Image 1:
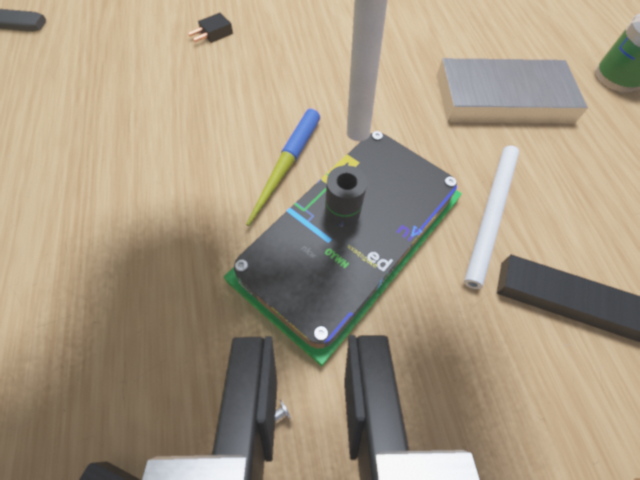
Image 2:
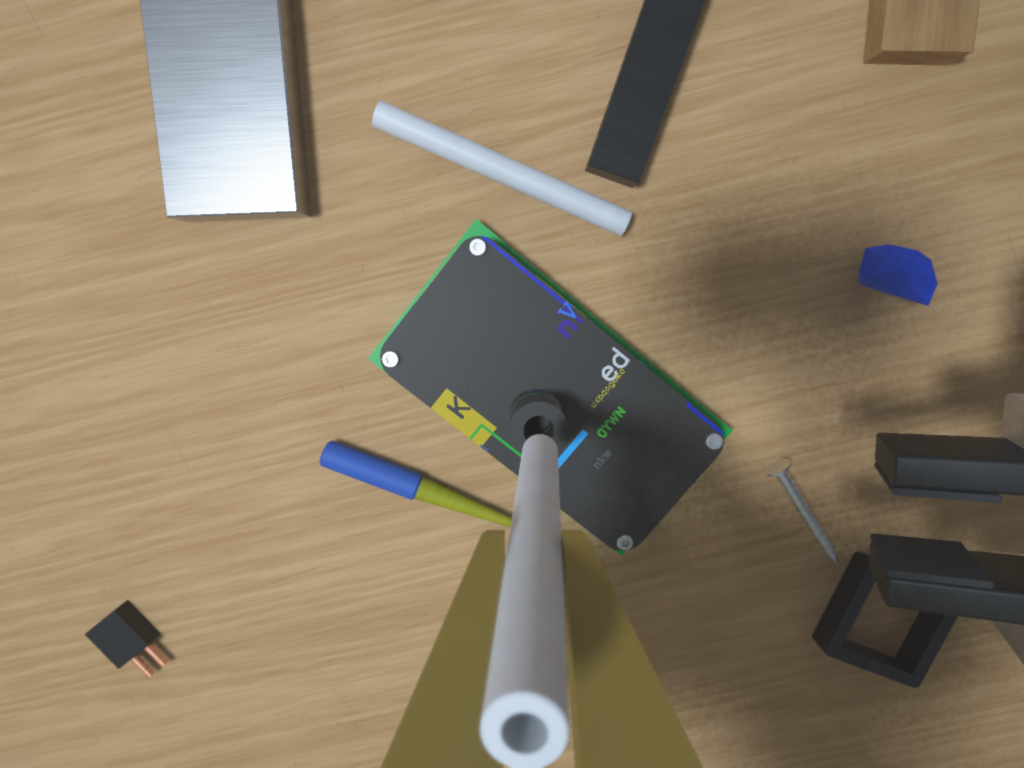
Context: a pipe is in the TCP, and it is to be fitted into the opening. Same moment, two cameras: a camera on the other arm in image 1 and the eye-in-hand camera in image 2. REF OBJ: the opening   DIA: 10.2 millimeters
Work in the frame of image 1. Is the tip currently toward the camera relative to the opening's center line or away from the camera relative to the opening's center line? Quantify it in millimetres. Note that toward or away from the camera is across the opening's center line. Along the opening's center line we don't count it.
Away, 1 mm

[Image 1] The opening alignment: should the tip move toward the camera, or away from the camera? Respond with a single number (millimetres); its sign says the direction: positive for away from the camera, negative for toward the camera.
-1

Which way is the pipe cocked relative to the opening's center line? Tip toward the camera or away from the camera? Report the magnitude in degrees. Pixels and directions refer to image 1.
Toward, 3°

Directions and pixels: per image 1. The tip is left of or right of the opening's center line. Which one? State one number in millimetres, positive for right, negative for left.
2

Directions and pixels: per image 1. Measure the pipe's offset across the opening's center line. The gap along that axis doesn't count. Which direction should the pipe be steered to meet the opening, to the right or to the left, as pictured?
It should be steered to the left.

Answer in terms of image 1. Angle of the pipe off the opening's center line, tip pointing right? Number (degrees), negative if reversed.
3
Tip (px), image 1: (358, 132)
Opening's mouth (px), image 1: (347, 181)
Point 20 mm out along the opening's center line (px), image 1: (351, 153)
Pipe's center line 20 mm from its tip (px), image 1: (362, 90)
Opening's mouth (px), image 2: (538, 430)
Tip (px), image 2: (540, 451)
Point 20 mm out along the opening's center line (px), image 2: (541, 446)
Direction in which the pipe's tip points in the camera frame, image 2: [0.06, -0.19, 0.98]
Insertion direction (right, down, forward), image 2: [0.00, -0.15, 0.99]
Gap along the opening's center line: 31 mm
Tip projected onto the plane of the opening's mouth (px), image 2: (535, 425)
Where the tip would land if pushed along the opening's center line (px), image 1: (350, 179)

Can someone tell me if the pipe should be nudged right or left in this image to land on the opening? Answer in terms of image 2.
It should be nudged right.

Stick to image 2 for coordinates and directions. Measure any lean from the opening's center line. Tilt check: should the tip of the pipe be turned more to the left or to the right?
left

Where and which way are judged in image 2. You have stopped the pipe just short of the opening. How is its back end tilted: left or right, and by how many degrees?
Left, 4°

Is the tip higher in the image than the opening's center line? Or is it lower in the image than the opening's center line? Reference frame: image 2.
Higher

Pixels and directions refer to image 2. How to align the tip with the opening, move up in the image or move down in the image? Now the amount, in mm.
Down, 2 mm
